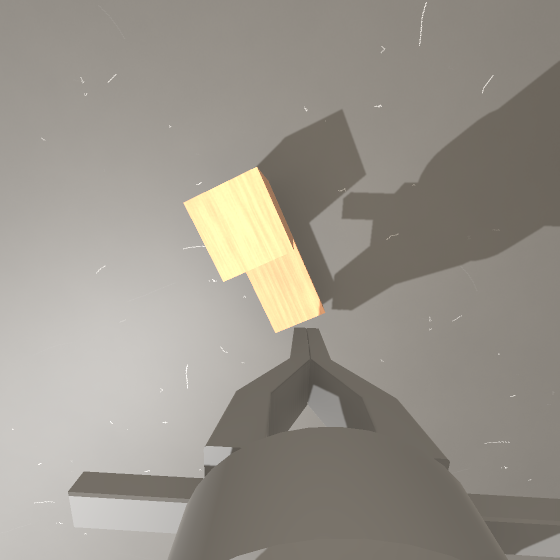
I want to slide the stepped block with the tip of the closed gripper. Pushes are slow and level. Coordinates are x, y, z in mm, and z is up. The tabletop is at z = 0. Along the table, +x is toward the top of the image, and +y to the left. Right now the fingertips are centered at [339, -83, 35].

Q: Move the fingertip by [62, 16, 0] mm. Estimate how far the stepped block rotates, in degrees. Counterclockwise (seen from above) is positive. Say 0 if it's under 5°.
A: 17

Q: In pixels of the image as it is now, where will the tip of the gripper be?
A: [271, 216]

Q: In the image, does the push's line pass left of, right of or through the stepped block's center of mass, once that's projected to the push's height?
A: Right of it
